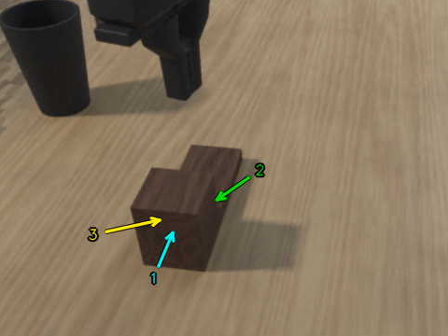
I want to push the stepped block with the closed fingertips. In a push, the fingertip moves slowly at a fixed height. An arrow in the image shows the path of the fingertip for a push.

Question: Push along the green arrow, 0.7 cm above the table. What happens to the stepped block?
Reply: It slides, and turns counterclockwise by about 15° (seen from above).
